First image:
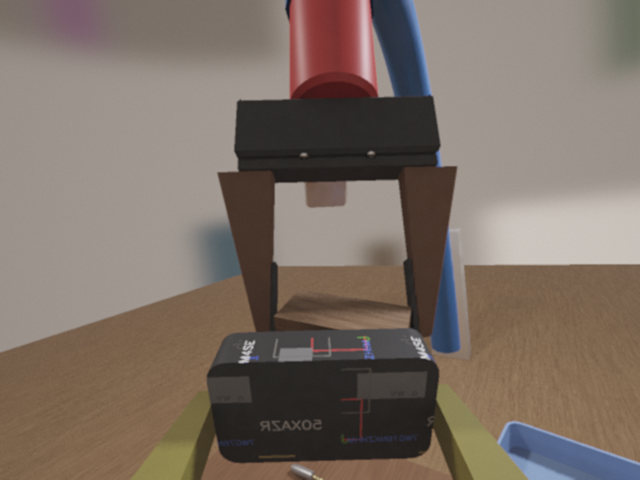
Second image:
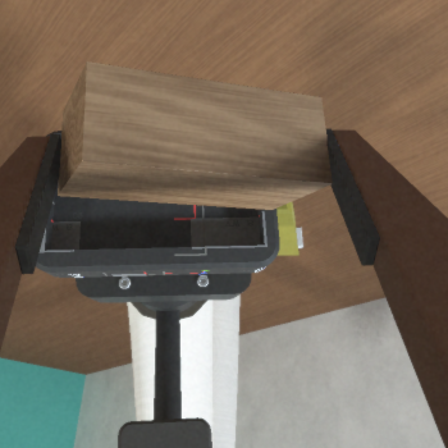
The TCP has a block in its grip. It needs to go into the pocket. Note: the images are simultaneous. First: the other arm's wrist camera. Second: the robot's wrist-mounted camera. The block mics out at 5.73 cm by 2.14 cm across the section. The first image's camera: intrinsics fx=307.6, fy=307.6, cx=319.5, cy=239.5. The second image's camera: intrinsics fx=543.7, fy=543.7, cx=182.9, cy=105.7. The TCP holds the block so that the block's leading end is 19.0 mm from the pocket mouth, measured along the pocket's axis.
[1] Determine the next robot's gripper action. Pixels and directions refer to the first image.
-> Tilt the block's rear end 21° left, pivoting on its leading end. Shift the block 5.0 mm left and 6.2 mm towards the camera. Then push it straight in.
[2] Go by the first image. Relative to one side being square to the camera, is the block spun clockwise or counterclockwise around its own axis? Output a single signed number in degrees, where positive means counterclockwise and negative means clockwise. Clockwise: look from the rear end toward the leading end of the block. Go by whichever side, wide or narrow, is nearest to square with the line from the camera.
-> -22
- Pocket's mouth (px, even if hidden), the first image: (323, 371)
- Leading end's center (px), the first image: (334, 349)
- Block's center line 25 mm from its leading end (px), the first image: (350, 319)
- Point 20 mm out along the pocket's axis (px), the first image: (322, 336)
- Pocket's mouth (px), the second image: (154, 202)
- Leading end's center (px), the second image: (171, 162)
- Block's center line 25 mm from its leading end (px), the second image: (211, 129)
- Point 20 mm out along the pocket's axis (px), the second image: (151, 184)
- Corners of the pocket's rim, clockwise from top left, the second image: (50, 162), (257, 158), (264, 245), (44, 250)
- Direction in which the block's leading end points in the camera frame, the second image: [-0.37, 0.38, 0.85]
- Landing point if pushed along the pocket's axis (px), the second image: (172, 181)
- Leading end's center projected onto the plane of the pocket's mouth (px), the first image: (337, 383)
